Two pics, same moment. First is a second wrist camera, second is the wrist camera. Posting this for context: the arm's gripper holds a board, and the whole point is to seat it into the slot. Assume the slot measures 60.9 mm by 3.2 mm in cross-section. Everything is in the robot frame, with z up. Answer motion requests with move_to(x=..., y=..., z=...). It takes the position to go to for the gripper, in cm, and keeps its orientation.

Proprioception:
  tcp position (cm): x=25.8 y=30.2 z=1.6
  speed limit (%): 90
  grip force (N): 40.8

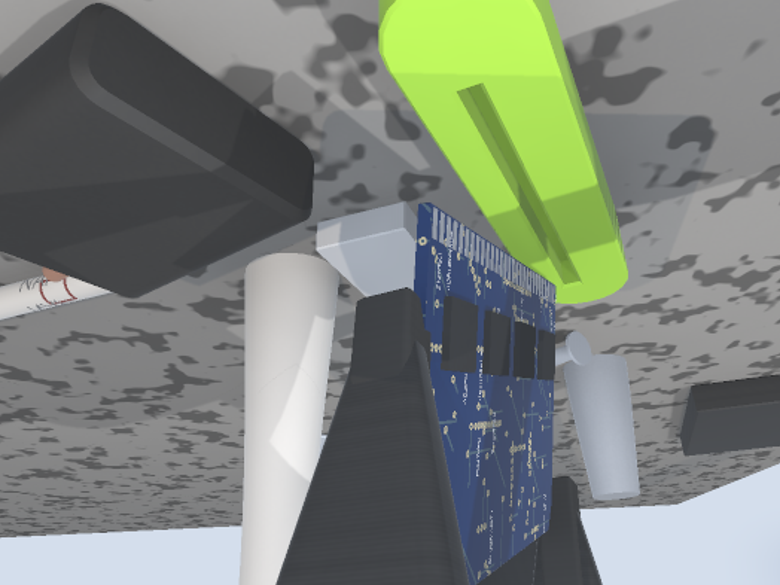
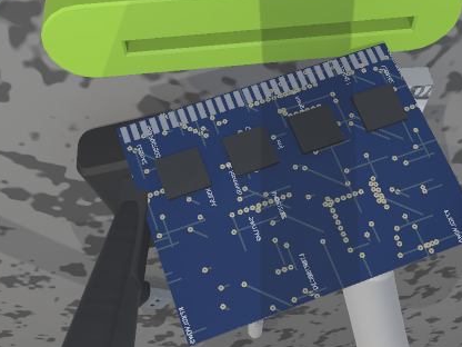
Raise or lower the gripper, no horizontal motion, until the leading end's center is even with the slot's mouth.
move_to(x=25.8, y=30.2, z=0.7)
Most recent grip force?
40.8 N
